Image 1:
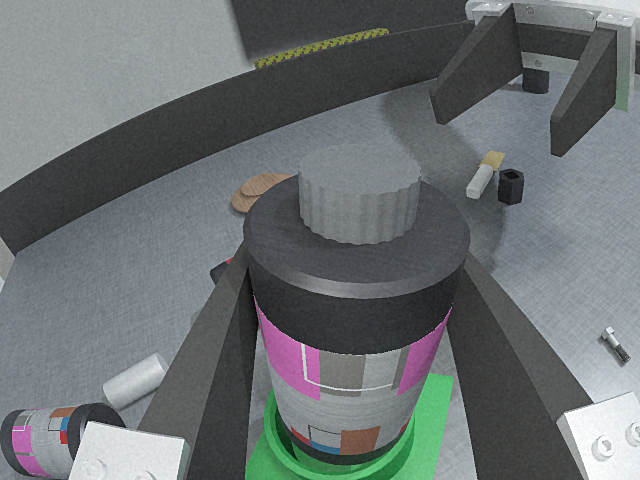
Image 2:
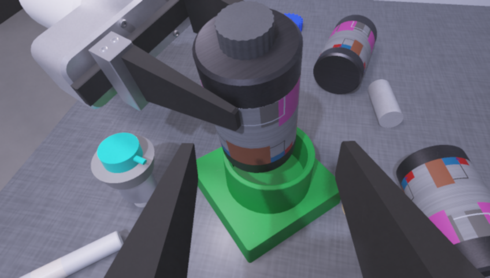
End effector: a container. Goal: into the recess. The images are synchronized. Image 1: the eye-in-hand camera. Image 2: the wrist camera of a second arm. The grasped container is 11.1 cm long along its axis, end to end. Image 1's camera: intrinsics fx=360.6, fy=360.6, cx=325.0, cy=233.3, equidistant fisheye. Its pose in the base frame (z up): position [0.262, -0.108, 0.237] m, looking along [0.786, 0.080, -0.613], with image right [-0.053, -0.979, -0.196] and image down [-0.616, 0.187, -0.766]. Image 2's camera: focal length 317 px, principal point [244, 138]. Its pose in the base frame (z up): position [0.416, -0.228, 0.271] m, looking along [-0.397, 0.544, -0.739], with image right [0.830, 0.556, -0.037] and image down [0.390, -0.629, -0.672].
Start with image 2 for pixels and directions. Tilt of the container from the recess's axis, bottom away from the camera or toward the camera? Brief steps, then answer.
Bottom at [258, 140]
50 mm back along its center line: [253, 100]
If it were straight, that would be at [258, 89]
The difference has a component of 9.8 px toward the camera
At about 1.01 px/mm, that's 9.8 / 1.01 = 9.7 mm
Its top leans asin(9.7 / 50) = 11° that way, so its bottom points away from the camera
Answer: Away
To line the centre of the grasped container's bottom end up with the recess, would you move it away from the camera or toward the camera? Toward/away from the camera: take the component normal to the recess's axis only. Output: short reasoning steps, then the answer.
Image 2: bottom at [258, 140], recess at [268, 150]
Image 1: bottom at [345, 407], recess at [336, 409]
Let g be the gap along the axis, d the offset away from image 2's camera, and s the offset to the right in image 2
s ≈ -8.0 mm
In image 2 it looks 7.6 mm out along the axis: 0.64 g + 0.76 d + 0.02 s = 7.6
In image 1 it looks 3.5 mm across the axis (right is positive): -0.97 d - 0.24 s = 3.5
Solving: g = 14.1 mm, d = -1.6 mm
Answer: Away
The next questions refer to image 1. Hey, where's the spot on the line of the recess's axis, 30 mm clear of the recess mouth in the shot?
[324, 381]
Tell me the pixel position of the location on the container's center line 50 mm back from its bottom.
[350, 337]
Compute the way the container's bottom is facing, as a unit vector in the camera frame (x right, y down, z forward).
[0.01, 0.82, 0.57]
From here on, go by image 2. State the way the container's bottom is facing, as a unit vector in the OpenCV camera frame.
[0.10, 0.52, 0.85]
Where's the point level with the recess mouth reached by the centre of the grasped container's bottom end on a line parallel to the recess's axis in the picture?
[258, 152]
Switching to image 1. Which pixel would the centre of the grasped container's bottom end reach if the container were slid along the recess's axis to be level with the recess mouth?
[349, 418]
